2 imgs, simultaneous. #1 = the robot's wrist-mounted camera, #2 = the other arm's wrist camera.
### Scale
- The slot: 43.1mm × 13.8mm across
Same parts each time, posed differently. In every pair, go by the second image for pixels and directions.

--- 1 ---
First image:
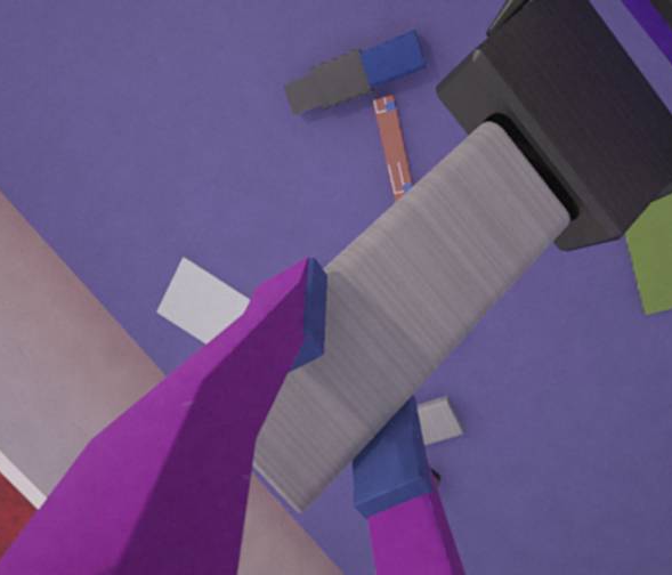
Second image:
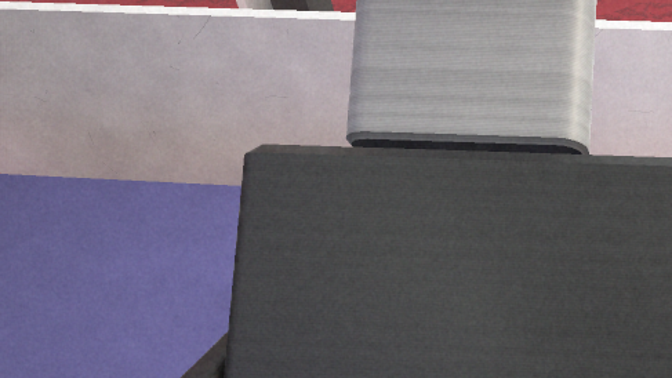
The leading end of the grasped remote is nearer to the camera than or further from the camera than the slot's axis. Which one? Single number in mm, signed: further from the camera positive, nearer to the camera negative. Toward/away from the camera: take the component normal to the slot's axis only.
0
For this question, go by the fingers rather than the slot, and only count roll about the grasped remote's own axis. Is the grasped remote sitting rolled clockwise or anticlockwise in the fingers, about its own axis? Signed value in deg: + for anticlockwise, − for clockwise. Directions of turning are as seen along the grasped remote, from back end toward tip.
18
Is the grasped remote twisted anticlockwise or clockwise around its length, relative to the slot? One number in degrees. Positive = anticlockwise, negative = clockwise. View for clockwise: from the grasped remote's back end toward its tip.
0

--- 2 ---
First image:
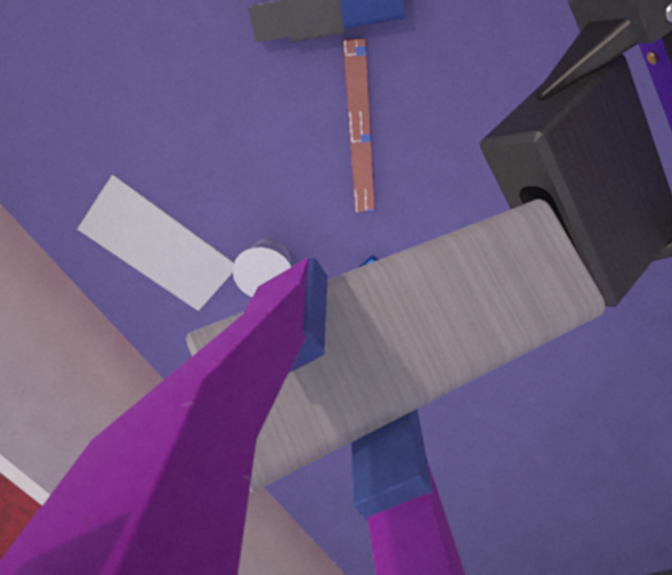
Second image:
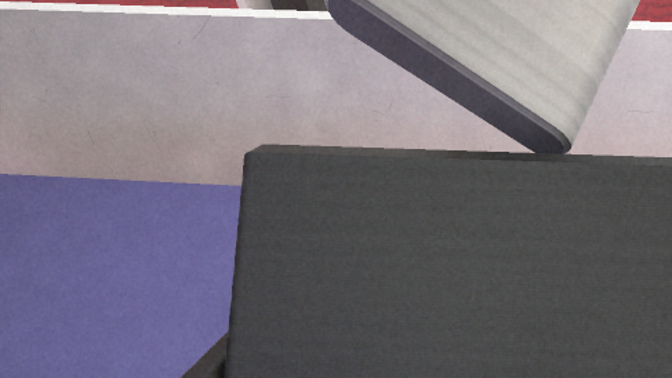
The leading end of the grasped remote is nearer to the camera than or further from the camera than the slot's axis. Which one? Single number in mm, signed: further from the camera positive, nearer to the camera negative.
-11
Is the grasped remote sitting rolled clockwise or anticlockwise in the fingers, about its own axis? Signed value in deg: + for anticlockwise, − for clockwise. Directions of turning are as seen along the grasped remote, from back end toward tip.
31
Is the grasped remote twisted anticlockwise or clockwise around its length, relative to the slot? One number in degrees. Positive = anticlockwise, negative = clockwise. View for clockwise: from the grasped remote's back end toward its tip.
30

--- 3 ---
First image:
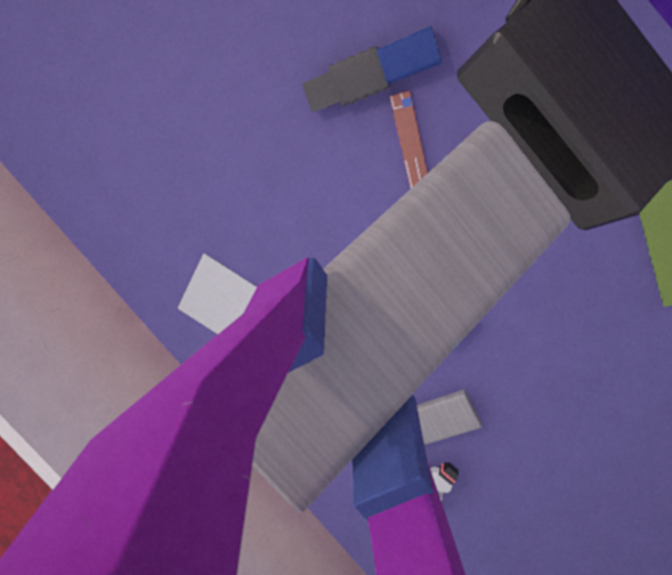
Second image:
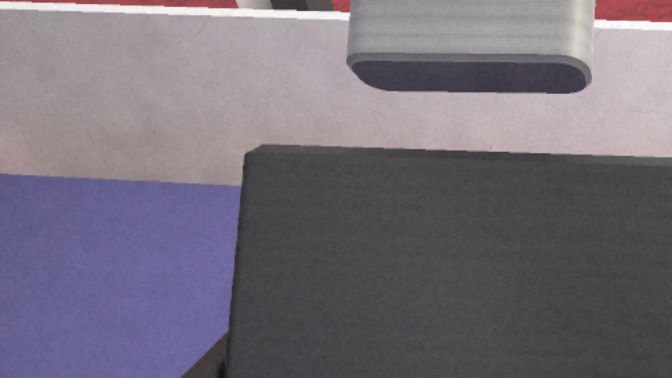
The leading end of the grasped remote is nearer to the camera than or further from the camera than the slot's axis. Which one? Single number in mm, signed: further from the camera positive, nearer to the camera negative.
-2
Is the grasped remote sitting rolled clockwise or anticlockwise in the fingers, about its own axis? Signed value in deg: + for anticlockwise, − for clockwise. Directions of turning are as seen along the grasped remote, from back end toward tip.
17
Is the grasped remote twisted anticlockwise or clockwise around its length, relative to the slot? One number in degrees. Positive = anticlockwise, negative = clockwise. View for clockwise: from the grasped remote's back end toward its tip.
-2
